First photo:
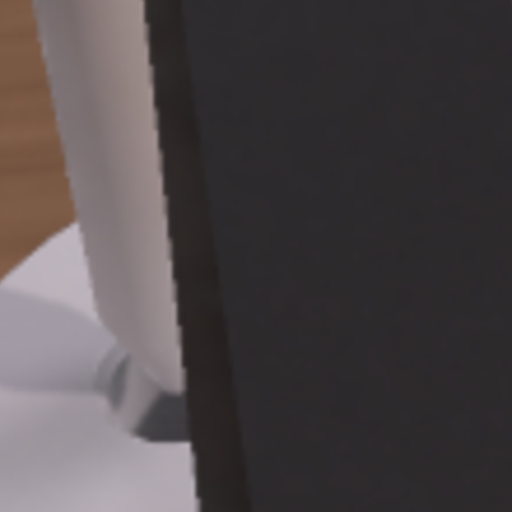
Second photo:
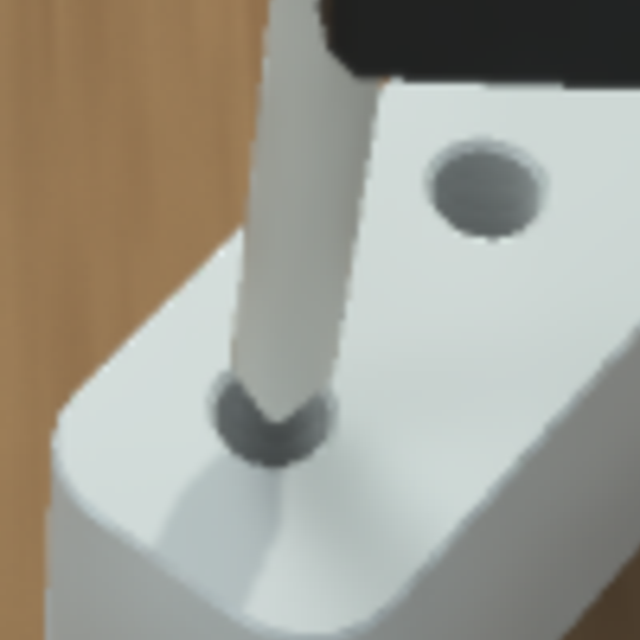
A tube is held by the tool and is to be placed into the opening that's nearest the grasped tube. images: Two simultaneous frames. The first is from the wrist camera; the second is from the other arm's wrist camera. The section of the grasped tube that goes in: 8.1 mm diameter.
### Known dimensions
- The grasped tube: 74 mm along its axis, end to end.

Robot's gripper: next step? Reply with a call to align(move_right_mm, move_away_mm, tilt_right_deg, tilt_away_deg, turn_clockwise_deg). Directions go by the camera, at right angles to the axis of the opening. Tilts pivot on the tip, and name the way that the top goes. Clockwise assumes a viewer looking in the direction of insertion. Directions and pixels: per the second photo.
align(-0.3, -0.1, 0, 0, 0)
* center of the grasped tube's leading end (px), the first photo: (174, 381)
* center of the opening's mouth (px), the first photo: (174, 380)
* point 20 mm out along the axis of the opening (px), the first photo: (128, 140)
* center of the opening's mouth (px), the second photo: (272, 412)
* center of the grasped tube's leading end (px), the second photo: (276, 410)
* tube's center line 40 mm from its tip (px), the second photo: (321, 79)
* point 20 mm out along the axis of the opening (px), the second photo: (293, 258)
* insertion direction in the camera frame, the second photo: [0.00, 0.60, 0.80]
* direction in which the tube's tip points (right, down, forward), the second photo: [0.00, 0.60, 0.80]
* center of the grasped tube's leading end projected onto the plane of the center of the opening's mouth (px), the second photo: (276, 411)
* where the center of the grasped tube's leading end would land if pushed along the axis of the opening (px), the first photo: (175, 383)
